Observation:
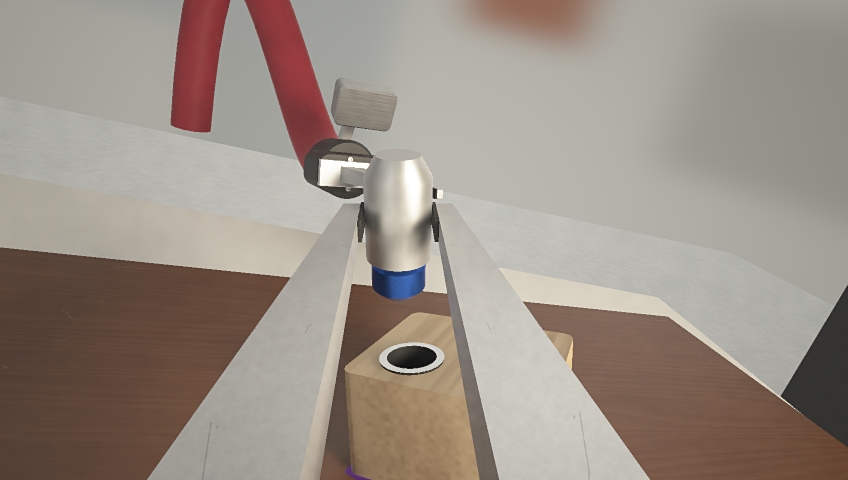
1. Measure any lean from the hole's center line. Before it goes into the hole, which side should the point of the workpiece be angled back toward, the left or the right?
It should be angled back toward the right.
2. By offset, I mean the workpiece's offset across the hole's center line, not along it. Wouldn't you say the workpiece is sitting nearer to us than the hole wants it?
Yes
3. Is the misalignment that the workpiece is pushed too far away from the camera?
No
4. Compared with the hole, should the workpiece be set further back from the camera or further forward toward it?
Further back
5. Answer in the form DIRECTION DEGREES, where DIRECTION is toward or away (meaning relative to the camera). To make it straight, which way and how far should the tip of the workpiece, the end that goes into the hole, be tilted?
toward 13
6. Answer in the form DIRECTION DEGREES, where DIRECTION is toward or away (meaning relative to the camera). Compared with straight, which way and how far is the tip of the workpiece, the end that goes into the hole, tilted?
away 13
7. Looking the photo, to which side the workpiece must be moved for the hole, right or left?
Right
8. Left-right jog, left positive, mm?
-3.9 mm
